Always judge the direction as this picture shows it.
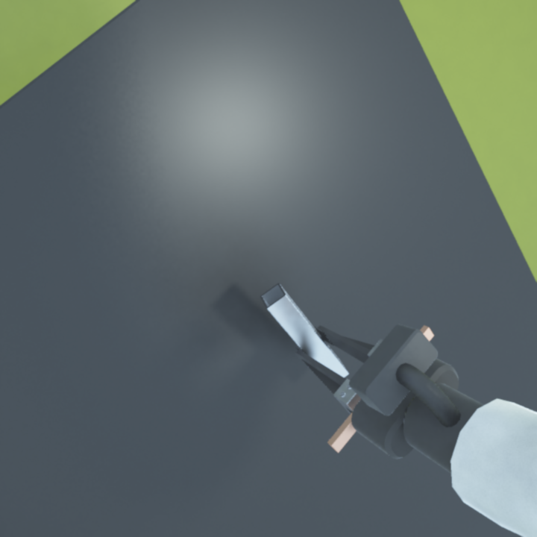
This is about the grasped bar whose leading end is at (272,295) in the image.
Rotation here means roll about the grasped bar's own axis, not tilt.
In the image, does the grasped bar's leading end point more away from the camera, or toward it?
Toward

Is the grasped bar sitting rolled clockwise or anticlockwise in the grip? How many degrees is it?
Clockwise, 19°

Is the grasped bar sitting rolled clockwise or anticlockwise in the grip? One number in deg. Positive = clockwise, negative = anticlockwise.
19
